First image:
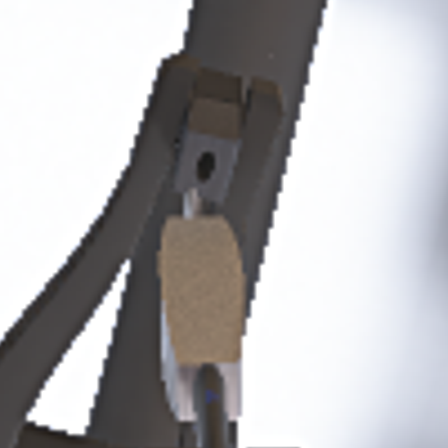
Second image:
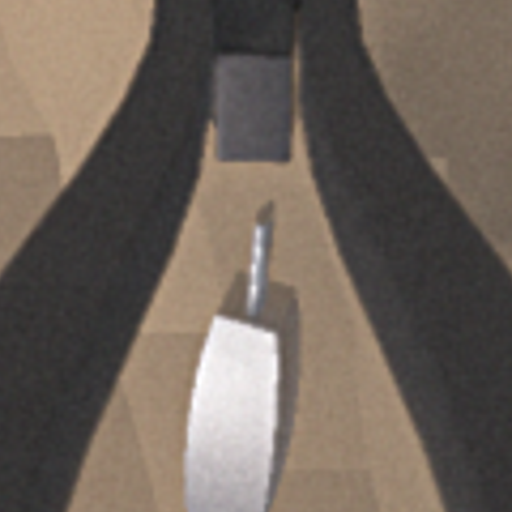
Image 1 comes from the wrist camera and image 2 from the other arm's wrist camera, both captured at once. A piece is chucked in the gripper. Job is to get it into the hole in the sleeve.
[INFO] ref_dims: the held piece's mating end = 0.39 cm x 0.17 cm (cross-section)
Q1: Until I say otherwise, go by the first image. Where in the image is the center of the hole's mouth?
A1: [205, 166]
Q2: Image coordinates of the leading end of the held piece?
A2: [192, 201]
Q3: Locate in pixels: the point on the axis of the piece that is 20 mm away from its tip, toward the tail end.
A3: [199, 282]
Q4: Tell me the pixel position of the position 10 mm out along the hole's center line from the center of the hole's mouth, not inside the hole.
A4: [202, 199]
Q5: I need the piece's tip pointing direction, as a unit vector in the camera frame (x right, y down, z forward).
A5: [-0.06, -0.46, 0.89]
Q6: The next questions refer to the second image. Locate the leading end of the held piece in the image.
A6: [265, 213]
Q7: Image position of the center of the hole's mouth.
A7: [255, 133]
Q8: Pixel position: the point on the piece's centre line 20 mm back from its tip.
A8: [248, 374]
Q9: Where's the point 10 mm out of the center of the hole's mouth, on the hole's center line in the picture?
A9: [256, 218]
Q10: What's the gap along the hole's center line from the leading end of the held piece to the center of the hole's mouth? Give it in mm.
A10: 8.0 mm
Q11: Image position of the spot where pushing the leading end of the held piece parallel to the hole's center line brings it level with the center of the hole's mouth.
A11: [266, 143]
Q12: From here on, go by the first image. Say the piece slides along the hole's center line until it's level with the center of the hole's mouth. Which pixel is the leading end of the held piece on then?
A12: [194, 175]
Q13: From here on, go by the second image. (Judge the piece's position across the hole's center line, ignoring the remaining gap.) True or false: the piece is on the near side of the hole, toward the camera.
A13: True
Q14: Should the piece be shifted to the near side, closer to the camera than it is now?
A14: No
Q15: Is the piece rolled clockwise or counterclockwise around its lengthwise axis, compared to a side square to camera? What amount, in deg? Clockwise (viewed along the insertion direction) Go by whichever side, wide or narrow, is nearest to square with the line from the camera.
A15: Hard to tell from this view: probably between 16° clockwise and 22° counterclockwise. A closer look or another angle would help.
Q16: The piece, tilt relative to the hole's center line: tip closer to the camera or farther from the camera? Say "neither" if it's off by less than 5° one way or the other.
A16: neither
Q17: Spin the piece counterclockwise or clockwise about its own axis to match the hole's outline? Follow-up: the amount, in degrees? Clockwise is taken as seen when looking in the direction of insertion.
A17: Unclear from this view: somewhere between 43° clockwise and 6° clockwise. I'd look again from closer, or from another side.
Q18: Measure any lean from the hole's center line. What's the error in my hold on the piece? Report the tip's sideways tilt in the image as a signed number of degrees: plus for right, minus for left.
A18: 5°
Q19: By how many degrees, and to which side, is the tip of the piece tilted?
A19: 5° to the right
